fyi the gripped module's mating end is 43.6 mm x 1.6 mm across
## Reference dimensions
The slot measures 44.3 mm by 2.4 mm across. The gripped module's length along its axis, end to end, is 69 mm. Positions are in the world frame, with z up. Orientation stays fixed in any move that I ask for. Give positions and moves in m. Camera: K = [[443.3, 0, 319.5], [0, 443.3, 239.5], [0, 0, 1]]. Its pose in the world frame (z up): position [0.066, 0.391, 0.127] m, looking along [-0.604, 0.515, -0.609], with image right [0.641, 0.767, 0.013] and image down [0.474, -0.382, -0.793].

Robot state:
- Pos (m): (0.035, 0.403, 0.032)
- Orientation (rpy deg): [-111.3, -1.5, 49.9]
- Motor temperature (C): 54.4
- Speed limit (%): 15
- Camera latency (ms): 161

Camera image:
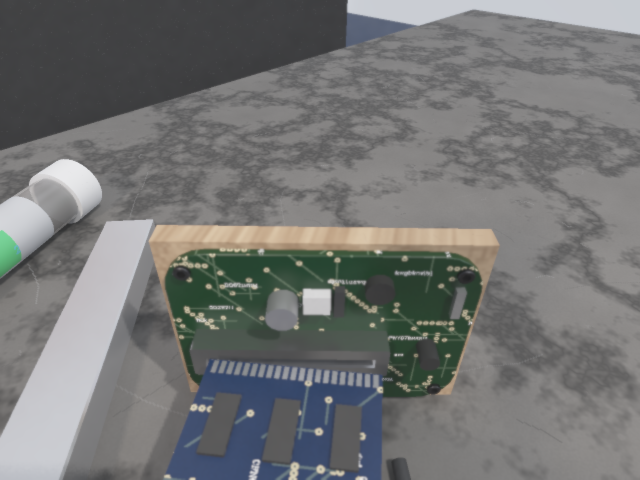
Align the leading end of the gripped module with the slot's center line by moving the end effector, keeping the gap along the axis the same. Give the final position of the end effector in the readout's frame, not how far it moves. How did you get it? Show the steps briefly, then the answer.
Now at (0.035, 0.403, 0.032)
Move by (-0.001, -0.001, -0.005)
x: 0.035 - 0.001 = 0.034
y: 0.403 - 0.001 = 0.402
z: 0.032 - 0.005 = 0.027
Answer: (0.034, 0.402, 0.027)
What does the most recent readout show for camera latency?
161 ms
